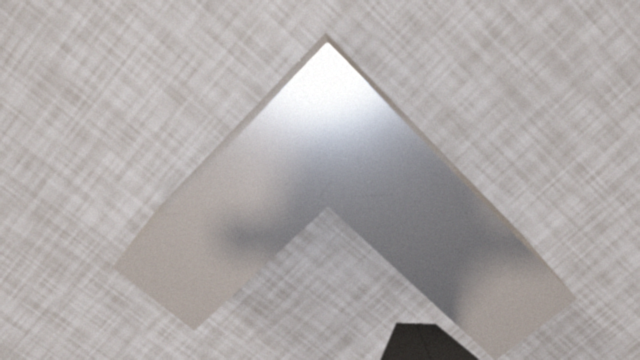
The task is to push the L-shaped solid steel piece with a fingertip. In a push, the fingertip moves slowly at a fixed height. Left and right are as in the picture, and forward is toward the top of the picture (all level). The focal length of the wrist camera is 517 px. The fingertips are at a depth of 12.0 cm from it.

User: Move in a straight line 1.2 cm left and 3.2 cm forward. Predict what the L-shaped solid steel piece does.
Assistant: It slides, and turns counterclockwise by about 20° (seen from above).
